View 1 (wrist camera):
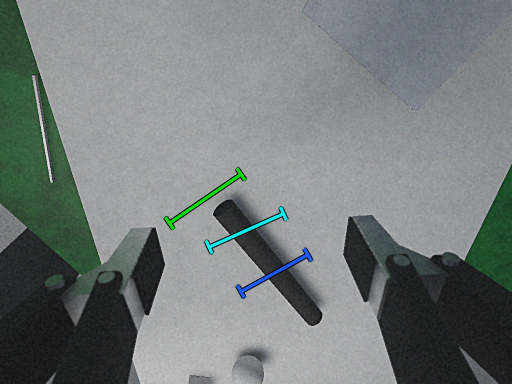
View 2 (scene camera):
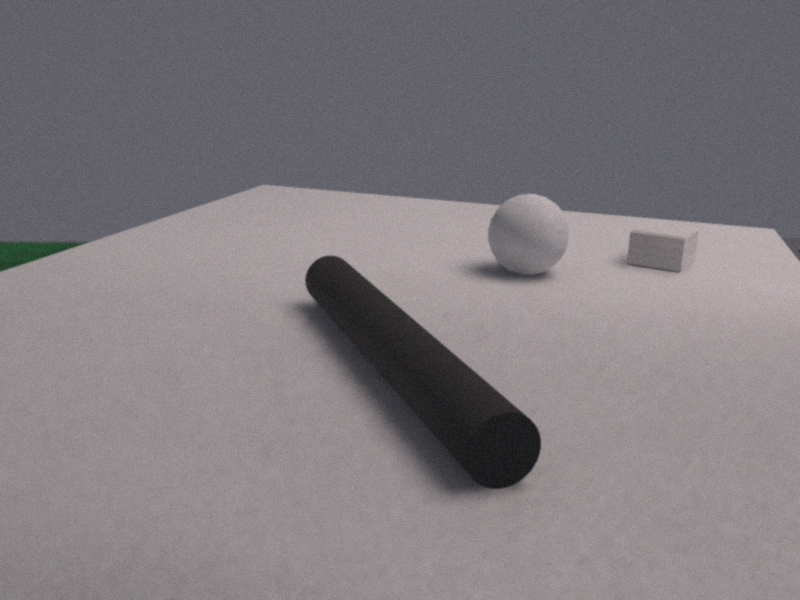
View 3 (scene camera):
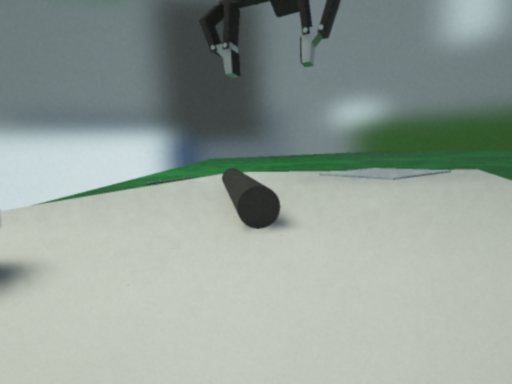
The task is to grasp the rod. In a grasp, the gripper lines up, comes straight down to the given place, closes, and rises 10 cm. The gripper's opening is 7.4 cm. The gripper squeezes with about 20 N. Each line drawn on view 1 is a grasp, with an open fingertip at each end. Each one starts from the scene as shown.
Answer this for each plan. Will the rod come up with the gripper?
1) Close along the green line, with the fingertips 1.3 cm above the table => No
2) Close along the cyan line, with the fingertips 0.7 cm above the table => Yes
